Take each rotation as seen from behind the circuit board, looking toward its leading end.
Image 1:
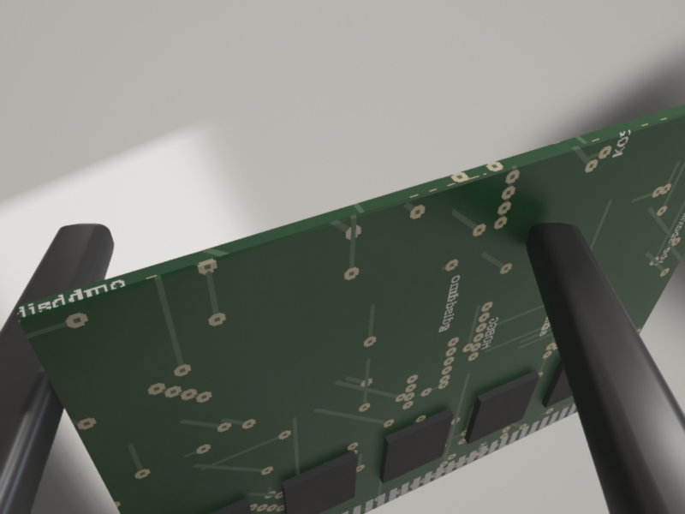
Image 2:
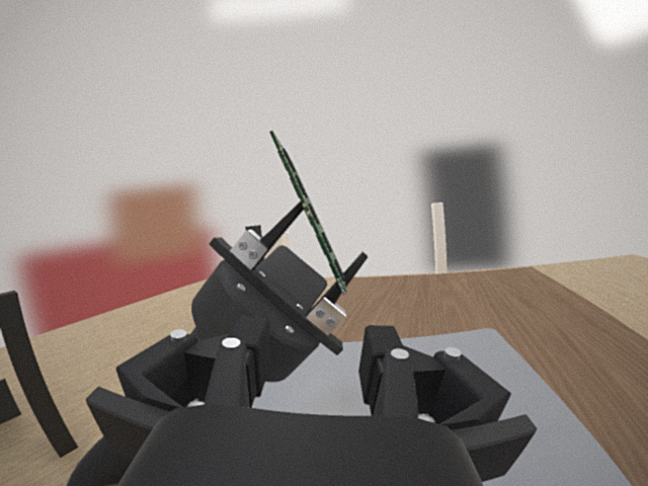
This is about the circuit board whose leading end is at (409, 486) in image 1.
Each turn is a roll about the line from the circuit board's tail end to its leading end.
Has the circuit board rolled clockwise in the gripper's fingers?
no

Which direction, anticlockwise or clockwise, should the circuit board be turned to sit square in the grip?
clockwise
